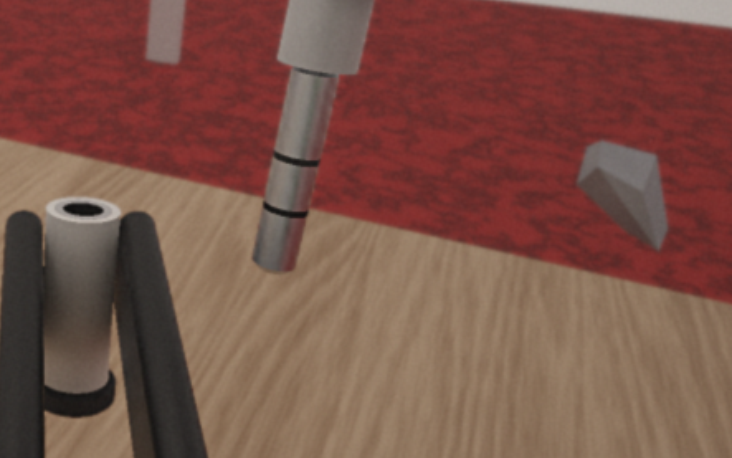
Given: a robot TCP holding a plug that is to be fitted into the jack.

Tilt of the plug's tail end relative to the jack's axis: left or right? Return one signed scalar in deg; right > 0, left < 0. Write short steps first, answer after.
Tip at (272, 268)
30 mm back along its center line: (316, 65)
If it were straight, that would be at (297, 63)
The difference has a component of 19.7 px right
At about 7.62 px/mm, that's 19.7 / 7.62 = 2.6 mm
Its tail end leans asin(2.6 / 30) = 5° that way, so its tip points left
So: 5

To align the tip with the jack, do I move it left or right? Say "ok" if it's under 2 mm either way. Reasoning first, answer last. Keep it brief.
Tip at (272, 268), jack at (83, 209)
Gap along the axis ≈ 0.3 mm
Pushed straight in, it lands at (271, 270)
Its miss has a component of 192.2 px right
Scale that way ≈ 6.47 px/mm
Offset = 192.2 / 6.47 = 29.7 mm
So: left

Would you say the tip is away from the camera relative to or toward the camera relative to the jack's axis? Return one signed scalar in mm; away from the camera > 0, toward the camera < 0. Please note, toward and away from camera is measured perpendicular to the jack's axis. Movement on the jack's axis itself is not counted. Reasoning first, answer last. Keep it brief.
Tip at (272, 268), jack at (83, 209)
Gap along the axis ≈ 0.3 mm
Pushed straight in, it lands at (271, 270)
Its miss has a component of 40.5 px toward the camera
Scale that way ≈ 2.29 px/mm
Offset = 40.5 / 2.29 = 17.7 mm
So: -17.7

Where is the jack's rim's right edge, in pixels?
(104, 211)
